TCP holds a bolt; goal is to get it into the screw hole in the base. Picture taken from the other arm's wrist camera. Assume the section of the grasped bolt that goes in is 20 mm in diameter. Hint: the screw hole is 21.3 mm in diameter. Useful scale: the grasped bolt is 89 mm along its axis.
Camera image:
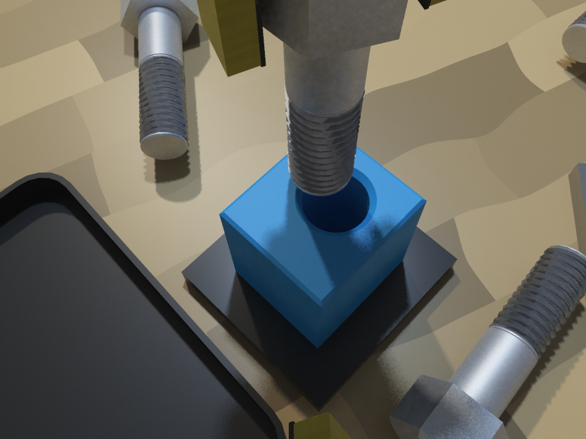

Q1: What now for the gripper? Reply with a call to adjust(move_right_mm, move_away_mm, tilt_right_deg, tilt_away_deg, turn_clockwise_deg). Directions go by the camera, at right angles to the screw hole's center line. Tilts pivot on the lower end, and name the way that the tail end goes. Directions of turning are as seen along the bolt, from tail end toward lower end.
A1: adjust(5.3, -6.5, 0, 0, 0)
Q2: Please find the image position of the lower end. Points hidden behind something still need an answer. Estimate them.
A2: (320, 169)
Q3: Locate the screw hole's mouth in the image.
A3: (335, 198)
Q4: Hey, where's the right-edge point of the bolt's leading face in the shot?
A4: (350, 171)
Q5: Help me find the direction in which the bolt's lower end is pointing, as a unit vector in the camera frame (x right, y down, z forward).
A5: [0.02, 0.43, 0.90]
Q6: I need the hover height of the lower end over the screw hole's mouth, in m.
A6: 0.0061 m
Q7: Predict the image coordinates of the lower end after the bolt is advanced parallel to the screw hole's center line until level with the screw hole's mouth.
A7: (320, 179)
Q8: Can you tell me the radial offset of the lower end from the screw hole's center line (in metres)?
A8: 0.0084 m
